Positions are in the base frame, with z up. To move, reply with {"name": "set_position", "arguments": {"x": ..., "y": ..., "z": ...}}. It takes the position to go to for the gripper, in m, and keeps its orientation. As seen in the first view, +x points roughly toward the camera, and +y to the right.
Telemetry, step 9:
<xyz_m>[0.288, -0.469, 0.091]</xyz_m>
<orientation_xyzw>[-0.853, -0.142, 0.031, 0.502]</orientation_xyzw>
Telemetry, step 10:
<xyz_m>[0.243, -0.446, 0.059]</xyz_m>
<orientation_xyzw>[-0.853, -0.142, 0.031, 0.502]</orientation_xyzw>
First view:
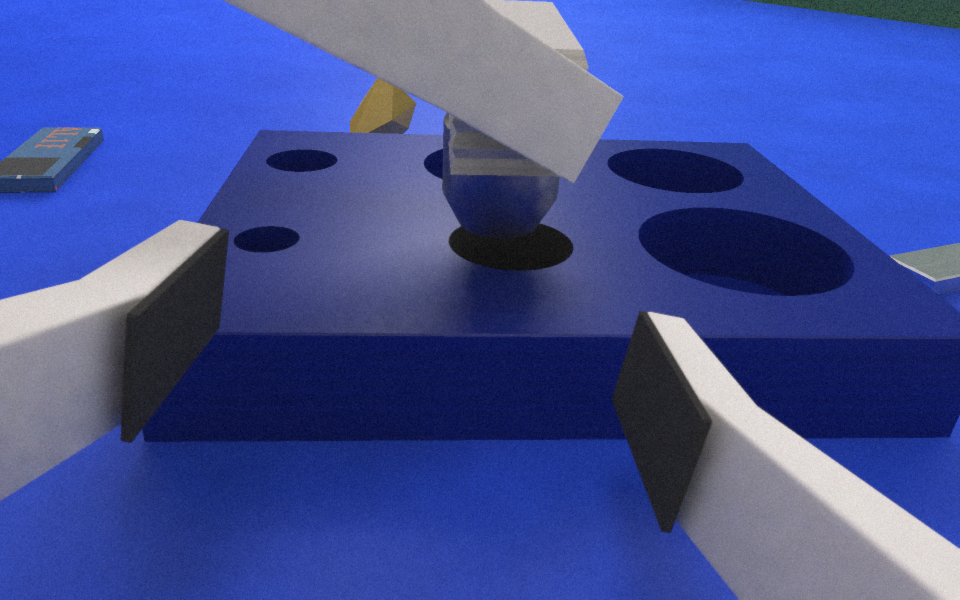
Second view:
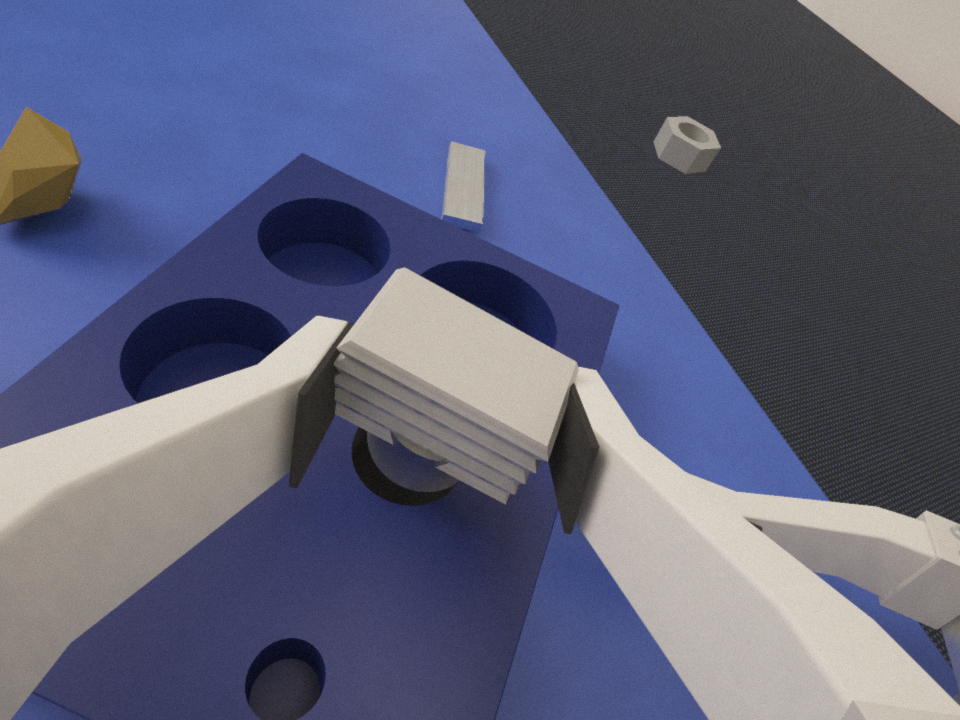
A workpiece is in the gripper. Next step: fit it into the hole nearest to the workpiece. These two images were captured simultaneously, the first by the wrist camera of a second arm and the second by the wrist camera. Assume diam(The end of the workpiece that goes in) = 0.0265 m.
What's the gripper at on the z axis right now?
0.059
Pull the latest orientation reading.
[-0.853, -0.142, 0.031, 0.502]
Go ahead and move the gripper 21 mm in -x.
{"name": "set_position", "arguments": {"x": 0.222, "y": -0.446, "z": 0.059}}
